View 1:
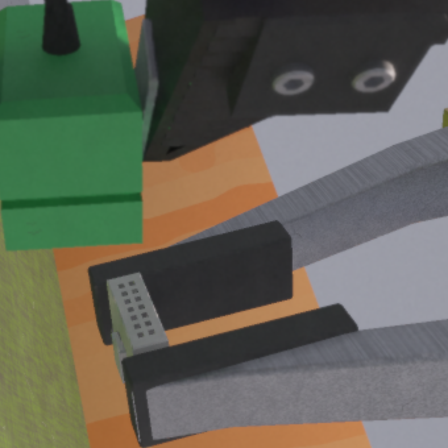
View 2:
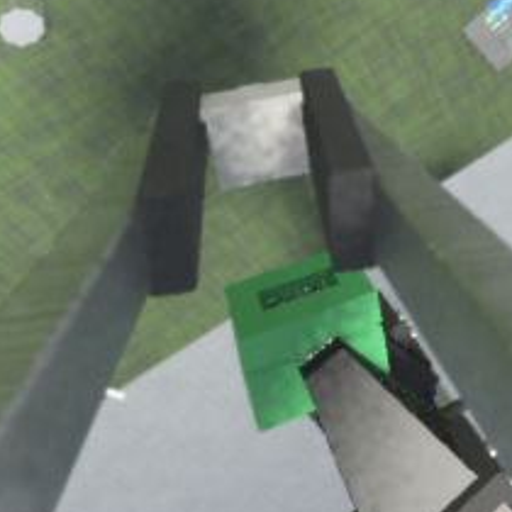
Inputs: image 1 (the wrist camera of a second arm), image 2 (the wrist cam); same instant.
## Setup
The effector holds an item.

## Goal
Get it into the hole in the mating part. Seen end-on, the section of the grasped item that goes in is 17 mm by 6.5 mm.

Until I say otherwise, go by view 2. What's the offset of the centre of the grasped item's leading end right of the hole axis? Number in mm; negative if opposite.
-2.2
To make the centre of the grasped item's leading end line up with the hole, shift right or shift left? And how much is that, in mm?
Right, 2.2 mm
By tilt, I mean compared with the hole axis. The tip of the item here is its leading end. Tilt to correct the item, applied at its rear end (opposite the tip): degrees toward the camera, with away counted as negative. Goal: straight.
-4°
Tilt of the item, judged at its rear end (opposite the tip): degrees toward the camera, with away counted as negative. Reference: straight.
4°
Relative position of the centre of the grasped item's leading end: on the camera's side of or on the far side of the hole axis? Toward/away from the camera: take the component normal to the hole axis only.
Camera's side
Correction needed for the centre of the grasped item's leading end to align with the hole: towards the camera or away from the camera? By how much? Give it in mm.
Away, 10.6 mm
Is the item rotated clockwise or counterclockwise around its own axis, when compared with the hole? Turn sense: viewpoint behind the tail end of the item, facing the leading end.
Clockwise
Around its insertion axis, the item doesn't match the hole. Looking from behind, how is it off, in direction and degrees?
Clockwise by 11°
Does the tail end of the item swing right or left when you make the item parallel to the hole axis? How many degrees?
0 degrees
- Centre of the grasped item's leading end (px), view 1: [136, 308]
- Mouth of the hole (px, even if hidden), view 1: [70, 180]
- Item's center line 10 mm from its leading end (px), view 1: [140, 344]
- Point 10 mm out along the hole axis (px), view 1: [73, 228]
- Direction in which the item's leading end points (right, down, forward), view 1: [-0.15, -0.82, -0.56]
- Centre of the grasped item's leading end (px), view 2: [265, 172]
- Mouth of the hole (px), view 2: [297, 288]
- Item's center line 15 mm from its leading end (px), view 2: [251, 101]
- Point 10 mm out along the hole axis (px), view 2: [290, 247]
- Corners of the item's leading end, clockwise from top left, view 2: [221, 173], [307, 156], [310, 172], [220, 190]
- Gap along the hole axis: 33.4 mm
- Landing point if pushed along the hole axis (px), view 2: [293, 322]
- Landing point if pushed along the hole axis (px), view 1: [133, 161]
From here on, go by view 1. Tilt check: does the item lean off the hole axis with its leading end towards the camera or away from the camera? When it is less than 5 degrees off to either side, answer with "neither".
neither
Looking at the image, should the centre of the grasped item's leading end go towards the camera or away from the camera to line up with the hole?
Towards
